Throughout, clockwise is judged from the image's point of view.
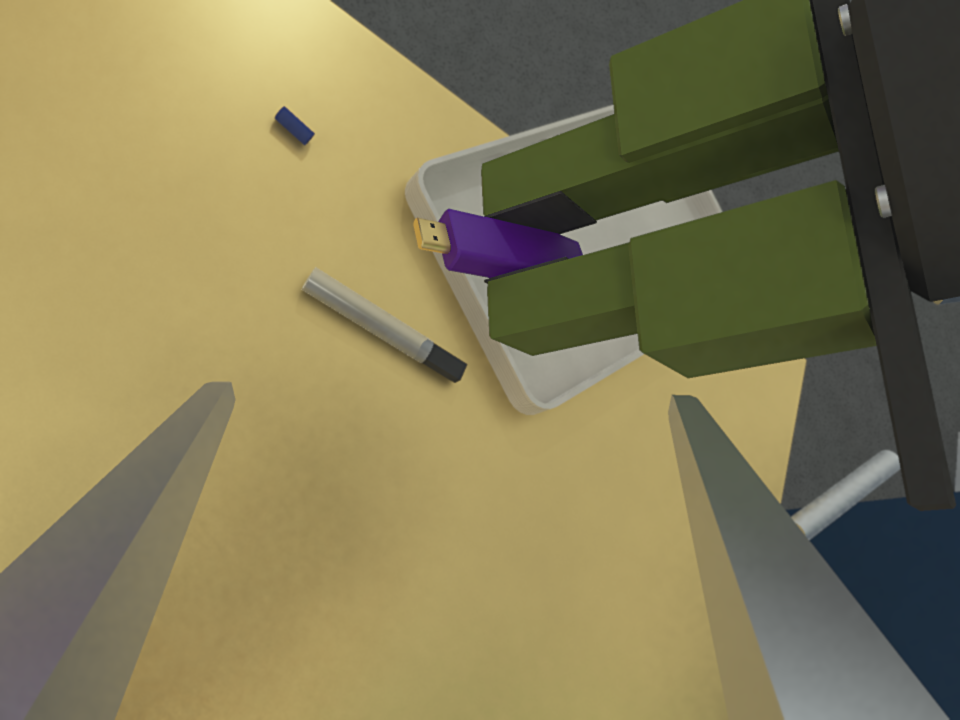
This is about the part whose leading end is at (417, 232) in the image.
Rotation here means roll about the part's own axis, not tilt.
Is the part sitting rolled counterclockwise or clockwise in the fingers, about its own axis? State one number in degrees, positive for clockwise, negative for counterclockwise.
-19

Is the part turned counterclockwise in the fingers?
yes
